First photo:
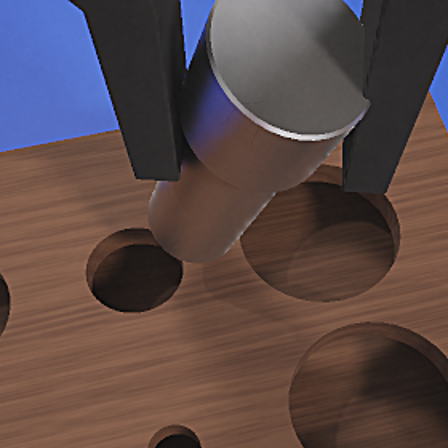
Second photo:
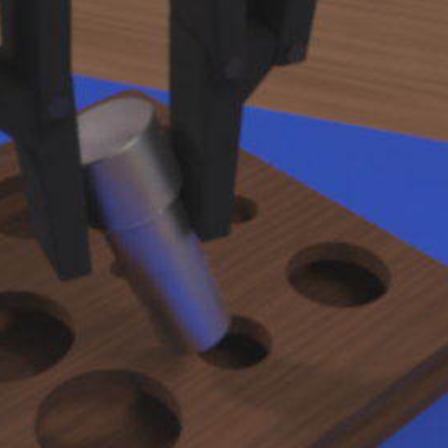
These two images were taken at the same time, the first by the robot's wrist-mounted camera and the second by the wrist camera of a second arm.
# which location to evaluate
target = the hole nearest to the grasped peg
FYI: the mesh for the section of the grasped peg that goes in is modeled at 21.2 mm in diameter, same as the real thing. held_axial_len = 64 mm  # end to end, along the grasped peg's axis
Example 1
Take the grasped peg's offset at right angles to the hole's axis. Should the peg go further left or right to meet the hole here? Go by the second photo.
right

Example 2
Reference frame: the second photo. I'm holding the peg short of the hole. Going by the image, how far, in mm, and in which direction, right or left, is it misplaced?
10 mm, left

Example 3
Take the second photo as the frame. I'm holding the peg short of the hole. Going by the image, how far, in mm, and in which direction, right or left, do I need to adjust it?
10 mm, right

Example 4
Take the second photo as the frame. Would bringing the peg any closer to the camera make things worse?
Yes

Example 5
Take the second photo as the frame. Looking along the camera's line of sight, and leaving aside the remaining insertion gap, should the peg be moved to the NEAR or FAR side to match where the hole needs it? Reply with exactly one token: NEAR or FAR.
FAR

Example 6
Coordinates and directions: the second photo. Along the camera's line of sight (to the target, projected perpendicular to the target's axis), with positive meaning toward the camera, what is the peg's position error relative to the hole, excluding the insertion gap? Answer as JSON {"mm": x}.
{"mm": 12}

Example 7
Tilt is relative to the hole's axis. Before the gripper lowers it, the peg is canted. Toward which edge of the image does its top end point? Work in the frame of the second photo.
Left

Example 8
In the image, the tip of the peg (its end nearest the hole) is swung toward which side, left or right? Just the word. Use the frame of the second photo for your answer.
right

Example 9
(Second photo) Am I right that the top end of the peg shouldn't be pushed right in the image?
No
